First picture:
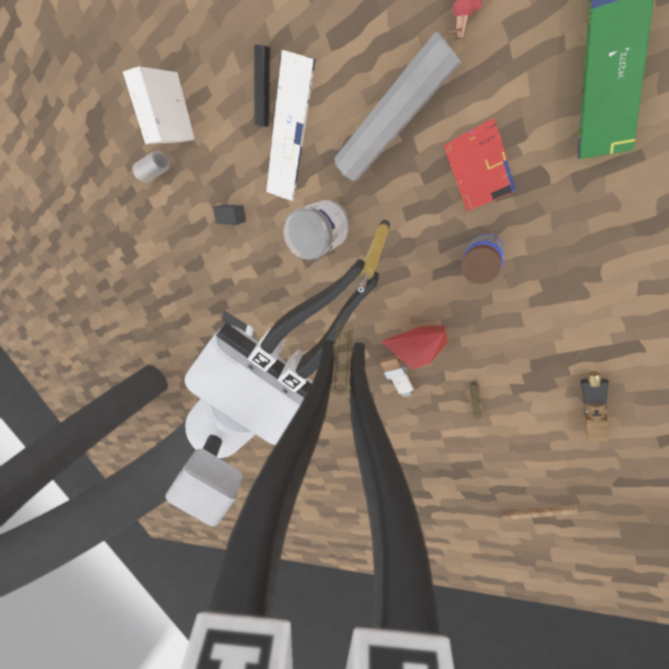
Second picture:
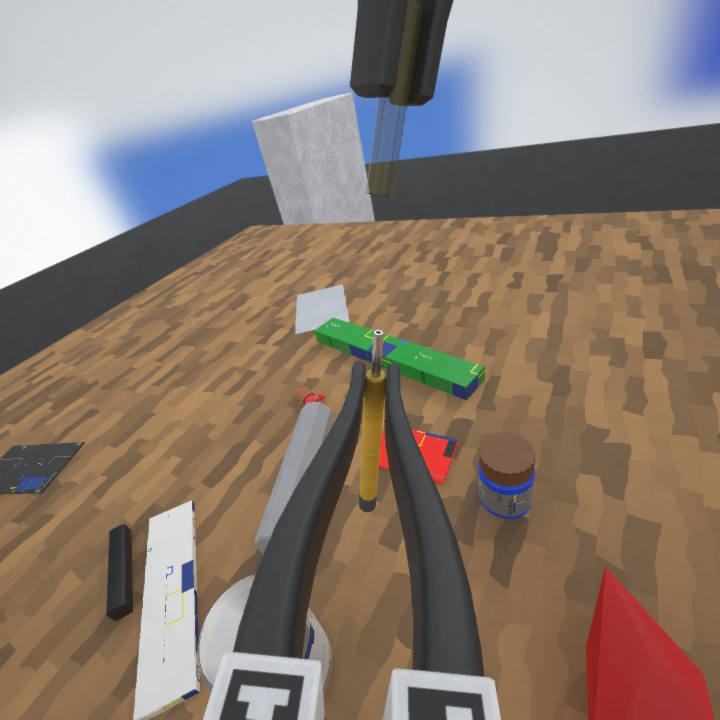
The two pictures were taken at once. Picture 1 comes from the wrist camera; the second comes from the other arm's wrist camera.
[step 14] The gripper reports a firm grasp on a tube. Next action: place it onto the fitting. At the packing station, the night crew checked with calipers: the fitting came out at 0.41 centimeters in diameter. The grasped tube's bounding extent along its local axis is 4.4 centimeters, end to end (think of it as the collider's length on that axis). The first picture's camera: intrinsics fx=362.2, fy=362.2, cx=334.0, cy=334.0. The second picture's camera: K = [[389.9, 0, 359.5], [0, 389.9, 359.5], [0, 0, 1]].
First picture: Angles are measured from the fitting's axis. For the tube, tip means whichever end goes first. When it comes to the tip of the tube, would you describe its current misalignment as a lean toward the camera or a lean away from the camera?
Away

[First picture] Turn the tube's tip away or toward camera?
toward

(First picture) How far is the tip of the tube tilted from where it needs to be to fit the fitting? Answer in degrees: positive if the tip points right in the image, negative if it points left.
-9°

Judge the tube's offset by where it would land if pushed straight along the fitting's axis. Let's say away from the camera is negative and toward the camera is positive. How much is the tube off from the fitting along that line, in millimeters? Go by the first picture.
+5 mm

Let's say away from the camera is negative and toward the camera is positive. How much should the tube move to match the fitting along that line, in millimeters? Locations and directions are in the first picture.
-5 mm
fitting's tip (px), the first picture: (360, 289)
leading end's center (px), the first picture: (344, 328)
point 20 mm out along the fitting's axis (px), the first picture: (354, 307)
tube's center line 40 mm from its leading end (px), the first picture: (340, 381)
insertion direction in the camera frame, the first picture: [0.24, -0.59, 0.77]
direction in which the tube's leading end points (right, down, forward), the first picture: [0.07, -0.55, 0.83]
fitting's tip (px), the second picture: (378, 332)
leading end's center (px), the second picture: (379, 194)
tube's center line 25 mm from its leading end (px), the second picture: (393, 96)
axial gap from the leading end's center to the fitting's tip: 46 mm
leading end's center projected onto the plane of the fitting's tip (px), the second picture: (372, 326)
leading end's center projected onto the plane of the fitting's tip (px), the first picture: (362, 282)

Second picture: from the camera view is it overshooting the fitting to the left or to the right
to the left
